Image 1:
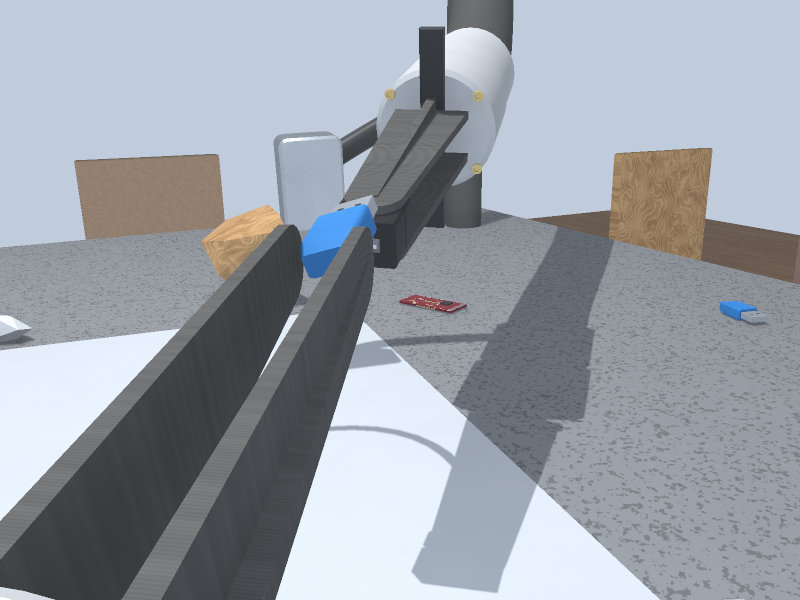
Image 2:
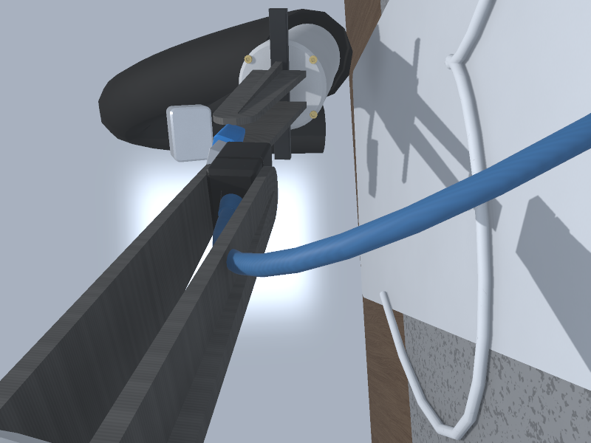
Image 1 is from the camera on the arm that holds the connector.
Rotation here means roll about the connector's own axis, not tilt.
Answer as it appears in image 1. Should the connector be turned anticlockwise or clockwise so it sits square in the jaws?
clockwise
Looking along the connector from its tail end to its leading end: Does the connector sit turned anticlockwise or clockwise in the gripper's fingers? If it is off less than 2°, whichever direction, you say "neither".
anticlockwise
